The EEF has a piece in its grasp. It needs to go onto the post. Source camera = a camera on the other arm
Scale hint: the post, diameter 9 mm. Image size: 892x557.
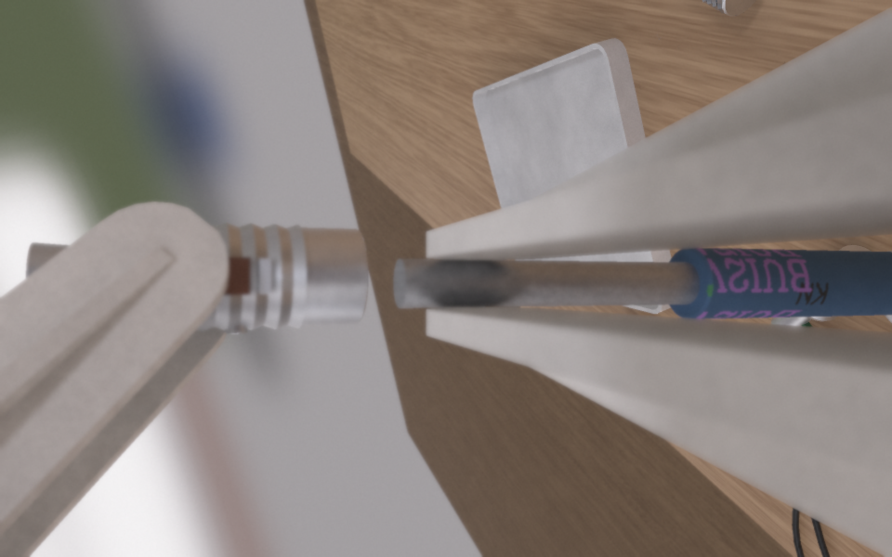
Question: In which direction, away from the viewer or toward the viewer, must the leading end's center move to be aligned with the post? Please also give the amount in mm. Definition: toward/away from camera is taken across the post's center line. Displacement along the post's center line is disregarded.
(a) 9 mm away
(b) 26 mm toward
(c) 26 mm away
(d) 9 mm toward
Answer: d

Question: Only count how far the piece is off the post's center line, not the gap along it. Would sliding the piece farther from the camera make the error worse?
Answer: Yes

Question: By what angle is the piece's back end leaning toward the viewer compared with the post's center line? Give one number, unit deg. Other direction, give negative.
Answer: +3

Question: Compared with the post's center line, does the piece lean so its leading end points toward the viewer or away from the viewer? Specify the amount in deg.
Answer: Away, 3°

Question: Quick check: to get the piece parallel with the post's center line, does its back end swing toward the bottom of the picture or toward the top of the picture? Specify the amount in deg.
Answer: 0°
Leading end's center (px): x=356, y=276
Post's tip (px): x=399, y=283
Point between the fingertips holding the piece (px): x=207, y=254
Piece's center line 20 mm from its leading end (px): x=248, y=276
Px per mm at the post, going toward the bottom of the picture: 5.5
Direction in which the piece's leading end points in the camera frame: [0.93, 0.00, 0.38]
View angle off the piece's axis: 76°
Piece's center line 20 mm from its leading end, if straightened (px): x=247, y=275
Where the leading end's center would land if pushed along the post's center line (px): x=388, y=276
